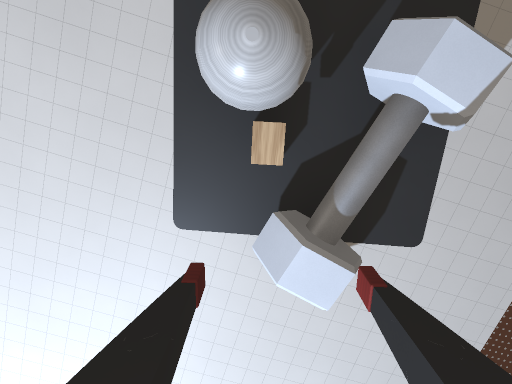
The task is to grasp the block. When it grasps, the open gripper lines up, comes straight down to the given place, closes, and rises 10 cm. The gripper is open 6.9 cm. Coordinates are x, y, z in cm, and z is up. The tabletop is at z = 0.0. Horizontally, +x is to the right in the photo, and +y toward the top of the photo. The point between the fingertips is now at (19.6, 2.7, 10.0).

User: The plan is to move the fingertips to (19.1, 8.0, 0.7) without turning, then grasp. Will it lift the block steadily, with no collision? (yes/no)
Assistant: yes

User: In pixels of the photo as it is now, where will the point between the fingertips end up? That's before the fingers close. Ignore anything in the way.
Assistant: (266, 142)

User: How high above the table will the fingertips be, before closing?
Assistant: 0.7 cm

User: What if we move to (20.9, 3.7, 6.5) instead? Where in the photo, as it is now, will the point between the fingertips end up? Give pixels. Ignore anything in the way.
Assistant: (300, 226)

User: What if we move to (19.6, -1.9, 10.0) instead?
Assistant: (278, 359)
